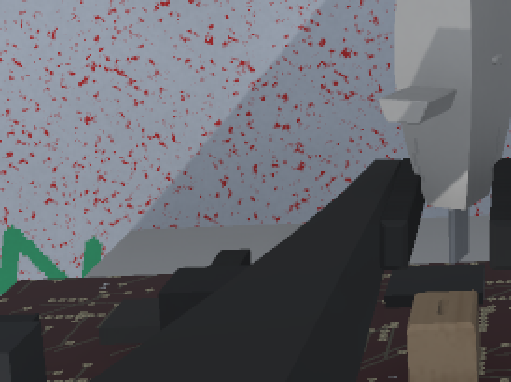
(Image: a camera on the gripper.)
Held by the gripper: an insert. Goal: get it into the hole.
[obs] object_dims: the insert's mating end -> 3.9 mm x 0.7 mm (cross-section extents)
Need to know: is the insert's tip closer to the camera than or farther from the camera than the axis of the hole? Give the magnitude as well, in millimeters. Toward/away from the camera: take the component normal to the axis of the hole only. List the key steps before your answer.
Tip at (459, 257), hole at (443, 306)
Gap along the axis ≈ 3.4 mm
Pushed straight in, it lands at (461, 290)
Its miss has a component of 14.9 px farther from the camera
Scale that way ≈ 3.57 px/mm
Offset = 14.9 / 3.57 = 4.2 mm
Final answer: Farther, 4.2 mm
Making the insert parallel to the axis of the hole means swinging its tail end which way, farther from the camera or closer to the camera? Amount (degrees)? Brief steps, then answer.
Tip at (459, 257)
20 mm back along its center line: (458, 55)
If it were straight, that would be at (449, 55)
The difference has a component of 0.2 px closer to the camera
At about 1.65 px/mm, that's 0.2 / 1.65 = 0.1 mm
Its tail end leans asin(0.1 / 20) = 0° that way
Final answer: 0 degrees
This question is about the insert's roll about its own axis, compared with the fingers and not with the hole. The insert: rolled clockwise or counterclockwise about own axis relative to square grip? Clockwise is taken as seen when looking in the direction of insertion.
Clockwise
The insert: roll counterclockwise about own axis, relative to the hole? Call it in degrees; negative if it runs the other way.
-21
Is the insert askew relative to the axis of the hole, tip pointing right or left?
Left
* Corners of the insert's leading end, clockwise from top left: (448, 263), (463, 251), (470, 252), (454, 264)
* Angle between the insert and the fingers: 90 degrees
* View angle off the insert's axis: 72 degrees
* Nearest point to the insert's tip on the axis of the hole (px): (441, 272)
